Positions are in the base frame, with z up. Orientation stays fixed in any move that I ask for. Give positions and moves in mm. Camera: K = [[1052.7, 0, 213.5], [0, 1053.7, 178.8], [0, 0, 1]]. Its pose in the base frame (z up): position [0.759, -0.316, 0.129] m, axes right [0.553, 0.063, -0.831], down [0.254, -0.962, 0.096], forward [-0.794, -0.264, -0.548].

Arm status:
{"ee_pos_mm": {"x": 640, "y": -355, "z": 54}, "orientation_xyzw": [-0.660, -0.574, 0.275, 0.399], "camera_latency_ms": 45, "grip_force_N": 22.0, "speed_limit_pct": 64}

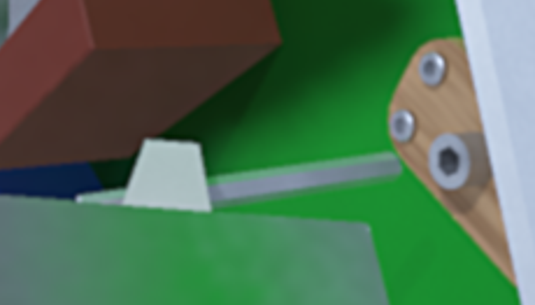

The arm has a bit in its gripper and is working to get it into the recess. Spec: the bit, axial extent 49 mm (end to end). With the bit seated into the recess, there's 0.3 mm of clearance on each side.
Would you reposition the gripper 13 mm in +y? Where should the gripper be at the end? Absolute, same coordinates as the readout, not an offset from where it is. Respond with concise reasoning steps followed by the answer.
Now at {"x": 640, "y": -355, "z": 54}
Move by {"x": 0, "y": 13, "z": 0}
x: 640 + 0 = 640
y: -355 + 13 = -342
z: 54 + 0 = 54
Final answer: {"x": 640, "y": -342, "z": 54}
